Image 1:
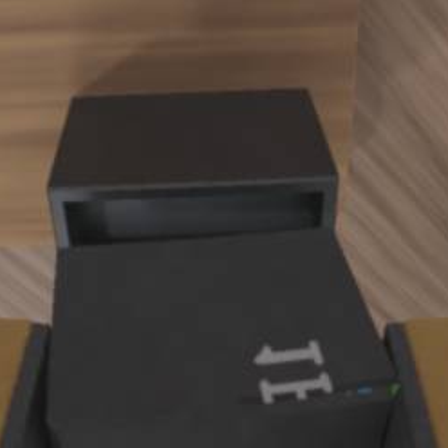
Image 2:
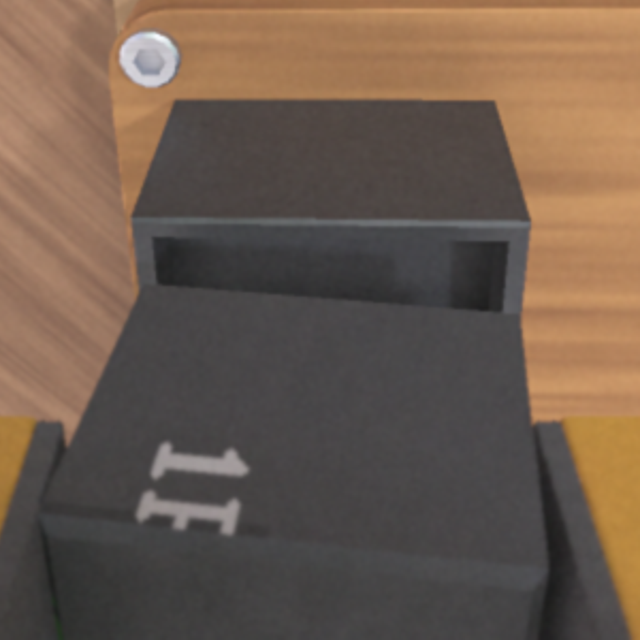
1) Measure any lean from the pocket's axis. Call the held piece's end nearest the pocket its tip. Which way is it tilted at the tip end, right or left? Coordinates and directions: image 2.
right
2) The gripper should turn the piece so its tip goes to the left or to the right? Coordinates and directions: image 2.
So the tip goes to the left.
